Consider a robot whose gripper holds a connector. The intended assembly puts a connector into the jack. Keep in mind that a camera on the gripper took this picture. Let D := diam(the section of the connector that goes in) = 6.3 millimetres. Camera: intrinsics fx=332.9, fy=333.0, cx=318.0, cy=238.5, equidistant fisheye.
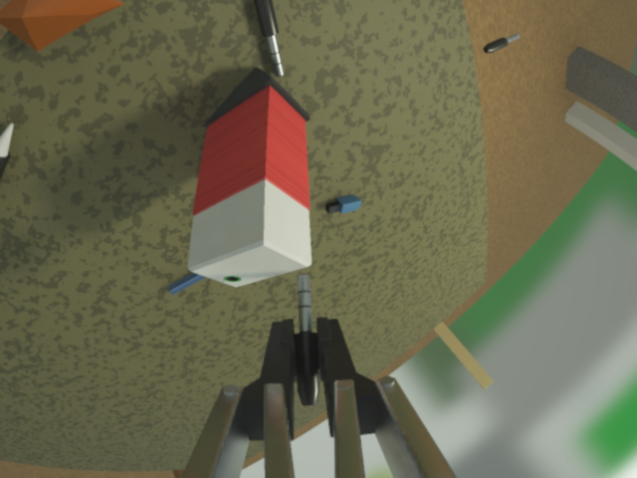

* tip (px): (303, 274)
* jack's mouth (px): (232, 278)
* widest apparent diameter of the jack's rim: 13 px
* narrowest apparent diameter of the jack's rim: 4 px
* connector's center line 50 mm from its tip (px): (307, 374)
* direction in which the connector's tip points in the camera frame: [-0.05, -0.92, 0.40]
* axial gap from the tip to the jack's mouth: 1 mm
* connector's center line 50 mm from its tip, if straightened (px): (308, 374)
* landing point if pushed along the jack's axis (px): (303, 272)
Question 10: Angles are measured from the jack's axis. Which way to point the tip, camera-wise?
Away from the camera.
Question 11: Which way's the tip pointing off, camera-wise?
Toward the camera.
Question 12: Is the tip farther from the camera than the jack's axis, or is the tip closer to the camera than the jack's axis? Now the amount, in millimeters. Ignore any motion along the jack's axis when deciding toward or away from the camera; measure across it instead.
closer, 10 mm
